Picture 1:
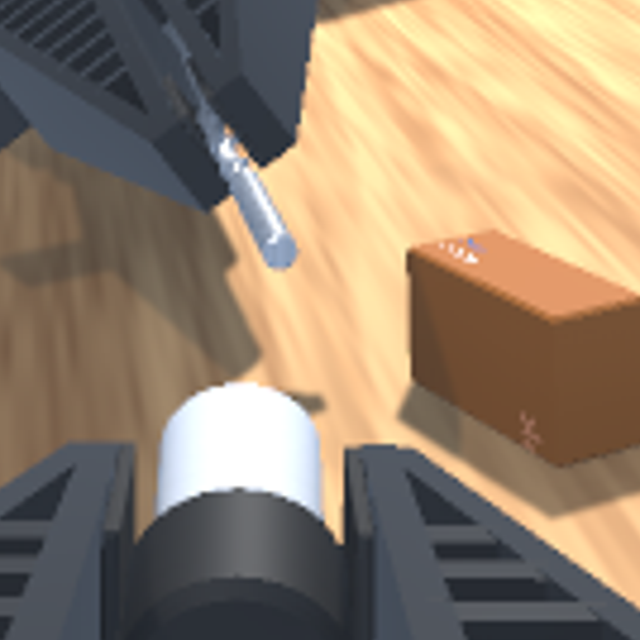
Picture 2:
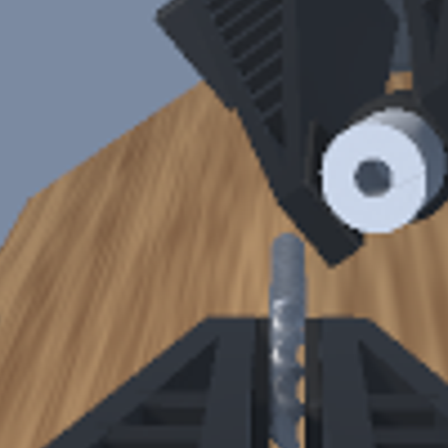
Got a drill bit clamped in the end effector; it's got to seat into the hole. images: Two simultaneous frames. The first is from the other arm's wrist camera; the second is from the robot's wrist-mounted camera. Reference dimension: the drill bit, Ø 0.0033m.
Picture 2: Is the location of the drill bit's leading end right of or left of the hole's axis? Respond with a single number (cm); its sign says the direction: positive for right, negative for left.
-0.23
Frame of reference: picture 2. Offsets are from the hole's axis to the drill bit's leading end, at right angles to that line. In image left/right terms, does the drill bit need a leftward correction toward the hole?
No
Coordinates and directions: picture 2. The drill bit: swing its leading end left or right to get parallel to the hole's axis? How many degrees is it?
Right, 14°
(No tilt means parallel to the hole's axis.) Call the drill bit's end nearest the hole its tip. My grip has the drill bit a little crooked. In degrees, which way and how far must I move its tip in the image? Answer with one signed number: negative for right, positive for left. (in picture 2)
-14°
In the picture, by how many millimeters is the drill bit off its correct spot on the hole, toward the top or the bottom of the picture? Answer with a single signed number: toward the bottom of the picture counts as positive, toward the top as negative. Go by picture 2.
+2.4 mm
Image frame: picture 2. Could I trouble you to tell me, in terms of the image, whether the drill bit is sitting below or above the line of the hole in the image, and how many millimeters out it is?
Below, 2.4 mm
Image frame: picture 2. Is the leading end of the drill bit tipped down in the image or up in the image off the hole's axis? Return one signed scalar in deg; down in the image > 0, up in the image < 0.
-4
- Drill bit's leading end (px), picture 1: (280, 253)
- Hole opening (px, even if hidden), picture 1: (240, 453)
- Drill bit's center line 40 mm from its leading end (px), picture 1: (220, 135)
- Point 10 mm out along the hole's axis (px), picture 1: (241, 376)
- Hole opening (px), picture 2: (373, 178)
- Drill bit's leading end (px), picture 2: (288, 249)
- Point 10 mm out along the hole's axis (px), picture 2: (354, 192)
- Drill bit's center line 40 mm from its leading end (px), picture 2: (287, 391)
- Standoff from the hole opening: 3.01 cm
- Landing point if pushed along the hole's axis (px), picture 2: (353, 198)
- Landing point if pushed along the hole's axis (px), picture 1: (283, 460)
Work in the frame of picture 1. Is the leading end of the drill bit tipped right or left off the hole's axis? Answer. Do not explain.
Right
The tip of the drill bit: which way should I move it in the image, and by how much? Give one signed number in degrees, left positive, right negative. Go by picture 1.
9°
